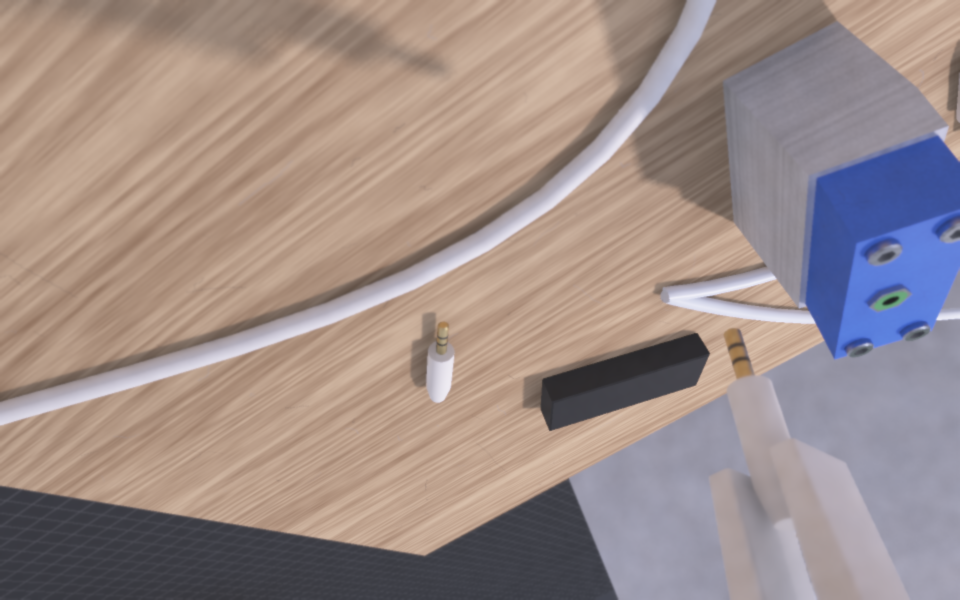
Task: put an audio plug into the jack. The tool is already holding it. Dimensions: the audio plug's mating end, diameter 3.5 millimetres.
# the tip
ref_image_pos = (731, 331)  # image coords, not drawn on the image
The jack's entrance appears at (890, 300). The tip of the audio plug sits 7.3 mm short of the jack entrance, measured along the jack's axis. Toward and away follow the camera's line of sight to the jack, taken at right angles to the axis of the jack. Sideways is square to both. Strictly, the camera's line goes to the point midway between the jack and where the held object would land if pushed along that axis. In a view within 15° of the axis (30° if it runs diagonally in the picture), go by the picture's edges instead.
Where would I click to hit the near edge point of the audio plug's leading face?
(729, 328)
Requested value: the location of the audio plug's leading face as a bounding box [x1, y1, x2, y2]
[725, 327, 737, 335]
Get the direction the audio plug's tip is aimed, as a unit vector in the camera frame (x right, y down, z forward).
[0.00, -0.75, 0.66]
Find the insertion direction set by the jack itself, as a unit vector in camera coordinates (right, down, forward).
[-0.16, -0.82, 0.55]
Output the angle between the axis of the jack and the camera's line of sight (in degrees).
67.1 degrees
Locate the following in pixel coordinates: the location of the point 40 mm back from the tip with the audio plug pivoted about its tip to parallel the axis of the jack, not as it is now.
(815, 523)
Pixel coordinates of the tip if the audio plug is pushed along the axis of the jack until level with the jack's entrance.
(719, 302)
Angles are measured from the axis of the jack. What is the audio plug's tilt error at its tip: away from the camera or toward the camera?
The tip is off by 11.1° away from the camera.
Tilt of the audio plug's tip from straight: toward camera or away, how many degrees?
Away, 11.1°
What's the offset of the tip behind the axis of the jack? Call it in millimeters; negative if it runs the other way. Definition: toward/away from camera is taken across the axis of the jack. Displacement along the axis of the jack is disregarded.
-33.8
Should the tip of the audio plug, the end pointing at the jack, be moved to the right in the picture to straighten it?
No
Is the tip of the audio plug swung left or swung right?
It's swung right.
